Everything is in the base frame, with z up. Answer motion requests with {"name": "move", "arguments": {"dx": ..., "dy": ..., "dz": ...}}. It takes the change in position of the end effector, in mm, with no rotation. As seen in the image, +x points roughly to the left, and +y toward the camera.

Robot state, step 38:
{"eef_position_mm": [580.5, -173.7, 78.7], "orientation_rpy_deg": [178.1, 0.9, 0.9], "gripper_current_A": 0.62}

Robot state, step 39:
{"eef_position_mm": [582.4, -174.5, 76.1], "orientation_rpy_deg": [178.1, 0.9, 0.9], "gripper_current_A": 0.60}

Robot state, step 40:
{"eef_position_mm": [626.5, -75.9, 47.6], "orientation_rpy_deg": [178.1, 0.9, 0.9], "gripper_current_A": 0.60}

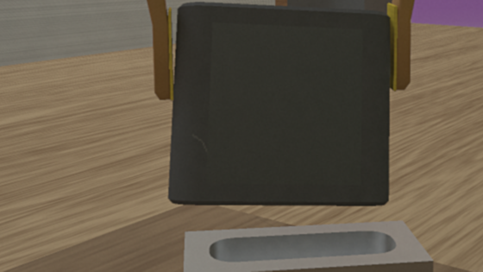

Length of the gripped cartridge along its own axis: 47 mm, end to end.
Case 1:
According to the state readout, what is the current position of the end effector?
[626.5, -75.9, 47.6]
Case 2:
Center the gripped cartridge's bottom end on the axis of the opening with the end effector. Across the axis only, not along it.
{"name": "move", "arguments": {"dx": -10.8, "dy": -34.4, "dz": 0.0}}
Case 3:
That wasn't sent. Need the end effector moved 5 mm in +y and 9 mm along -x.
{"name": "move", "arguments": {"dx": -9.0, "dy": 5.0, "dz": 0.0}}
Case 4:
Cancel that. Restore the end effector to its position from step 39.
{"name": "move", "arguments": {"dx": -44.1, "dy": -98.6, "dz": 28.5}}
